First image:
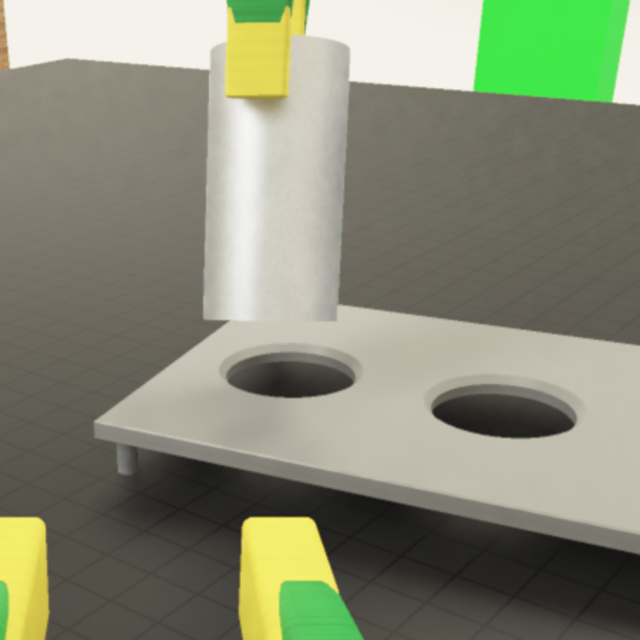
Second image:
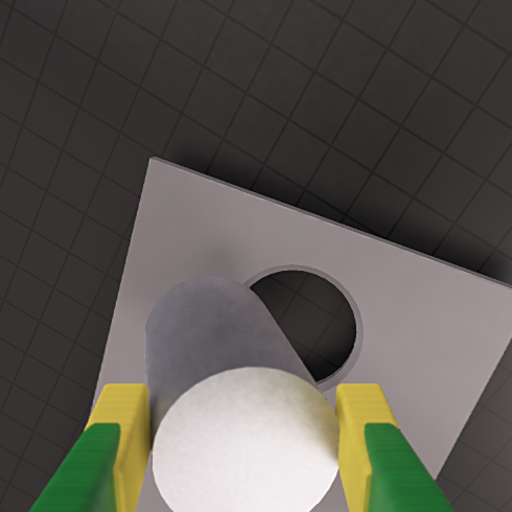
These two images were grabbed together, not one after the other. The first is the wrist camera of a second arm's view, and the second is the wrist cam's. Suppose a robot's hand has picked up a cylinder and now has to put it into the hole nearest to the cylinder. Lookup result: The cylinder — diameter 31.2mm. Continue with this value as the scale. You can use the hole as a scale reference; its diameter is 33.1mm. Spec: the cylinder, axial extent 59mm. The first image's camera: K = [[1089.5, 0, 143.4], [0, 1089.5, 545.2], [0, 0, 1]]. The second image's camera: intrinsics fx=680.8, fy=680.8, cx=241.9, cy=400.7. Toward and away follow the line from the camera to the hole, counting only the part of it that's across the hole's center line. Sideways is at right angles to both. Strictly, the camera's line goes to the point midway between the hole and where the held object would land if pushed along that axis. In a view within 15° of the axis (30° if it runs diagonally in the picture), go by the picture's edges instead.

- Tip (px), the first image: (269, 320)
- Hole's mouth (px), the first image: (290, 369)
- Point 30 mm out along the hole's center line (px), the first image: (294, 252)
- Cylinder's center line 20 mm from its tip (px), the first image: (272, 232)
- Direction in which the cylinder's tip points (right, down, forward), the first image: [-0.01, 0.98, 0.21]
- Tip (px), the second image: (209, 340)
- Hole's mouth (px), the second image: (292, 333)
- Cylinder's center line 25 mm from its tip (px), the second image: (222, 379)
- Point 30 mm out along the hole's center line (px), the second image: (276, 377)
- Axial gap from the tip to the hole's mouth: 19.2 mm
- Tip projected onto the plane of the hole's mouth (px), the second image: (226, 315)
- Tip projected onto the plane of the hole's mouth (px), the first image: (267, 396)

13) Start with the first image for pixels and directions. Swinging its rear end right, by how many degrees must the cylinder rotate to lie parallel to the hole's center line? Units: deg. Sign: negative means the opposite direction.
-1

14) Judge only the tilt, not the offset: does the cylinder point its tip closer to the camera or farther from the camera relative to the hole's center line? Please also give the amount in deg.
19° closer

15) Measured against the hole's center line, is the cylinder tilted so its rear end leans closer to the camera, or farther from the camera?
Farther

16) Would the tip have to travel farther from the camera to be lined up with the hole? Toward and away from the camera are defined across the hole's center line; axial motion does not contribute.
Yes

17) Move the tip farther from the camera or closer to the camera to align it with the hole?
Farther

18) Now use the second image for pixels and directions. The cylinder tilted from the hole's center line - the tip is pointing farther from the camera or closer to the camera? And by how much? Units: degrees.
9° farther

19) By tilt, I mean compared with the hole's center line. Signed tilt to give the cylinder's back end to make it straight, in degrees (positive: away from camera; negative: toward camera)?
+9°
